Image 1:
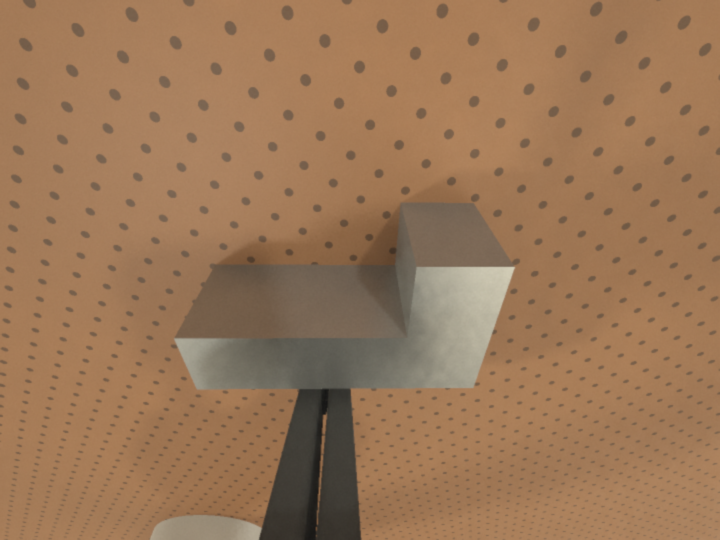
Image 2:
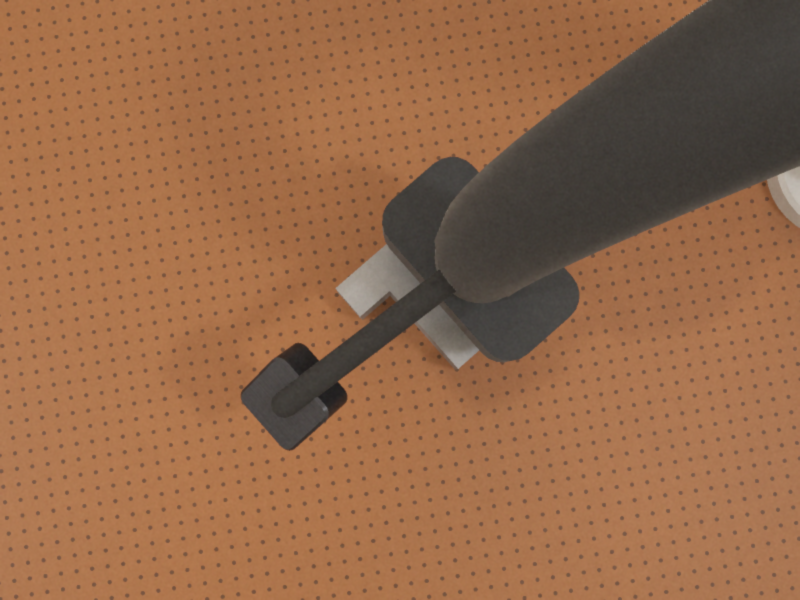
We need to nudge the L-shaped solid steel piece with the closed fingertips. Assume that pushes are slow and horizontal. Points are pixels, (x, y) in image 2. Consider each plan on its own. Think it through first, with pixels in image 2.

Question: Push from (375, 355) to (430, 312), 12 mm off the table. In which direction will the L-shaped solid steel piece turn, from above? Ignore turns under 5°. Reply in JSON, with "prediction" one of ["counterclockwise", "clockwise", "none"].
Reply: Center of mass: (411, 302)
Looking along the push, its line passes 12 mm right of the center of mass.
Pushing on the right turns it counterclockwise.
Answer: {"prediction": "counterclockwise"}

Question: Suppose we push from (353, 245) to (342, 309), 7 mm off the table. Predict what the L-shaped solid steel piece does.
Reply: Center of mass: (411, 302)
Looking along the push, its line passes 42 mm right of the center of mass.
Pushing on the right turns it counterclockwise.
Answer: It slides, and turns counterclockwise by about 25° (seen from above).

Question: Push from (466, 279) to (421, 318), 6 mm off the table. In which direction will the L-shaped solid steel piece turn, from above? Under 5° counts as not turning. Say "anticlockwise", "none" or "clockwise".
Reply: Center of mass: (411, 302)
Looking along the push, its line passes 11 mm left of the center of mass.
Pushing on the left turns it clockwise.
Answer: clockwise

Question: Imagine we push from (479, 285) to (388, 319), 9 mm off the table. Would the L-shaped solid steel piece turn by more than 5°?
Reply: Center of mass: (411, 302)
Looking along the push, its line passes 5 mm left of the center of mass.
Pushing on the left turns it clockwise.
Answer: Yes.

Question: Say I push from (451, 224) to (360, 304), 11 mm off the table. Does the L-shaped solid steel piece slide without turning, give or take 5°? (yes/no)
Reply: Center of mass: (411, 302)
Looking along the push, its line passes 21 mm right of the center of mass.
Pushing on the right turns it counterclockwise.
Answer: no

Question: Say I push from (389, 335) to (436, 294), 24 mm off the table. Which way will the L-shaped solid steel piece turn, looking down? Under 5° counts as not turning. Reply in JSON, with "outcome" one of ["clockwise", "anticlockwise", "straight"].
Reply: Center of mass: (411, 302)
Looking along the push, its line passes 7 mm right of the center of mass.
Pushing on the right turns it counterclockwise.
Answer: {"outcome": "anticlockwise"}

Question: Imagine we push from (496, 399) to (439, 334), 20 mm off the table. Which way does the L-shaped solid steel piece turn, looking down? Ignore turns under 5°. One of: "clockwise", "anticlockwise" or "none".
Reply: Center of mass: (411, 302)
The line of the push goes through the center of mass.
That leaves almost no lever to turn it.
Answer: none

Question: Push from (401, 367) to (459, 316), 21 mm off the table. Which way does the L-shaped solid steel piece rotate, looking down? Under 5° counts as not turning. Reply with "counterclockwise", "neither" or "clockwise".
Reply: Center of mass: (411, 302)
Looking along the push, its line passes 26 mm right of the center of mass.
Pushing on the right turns it counterclockwise.
Answer: counterclockwise
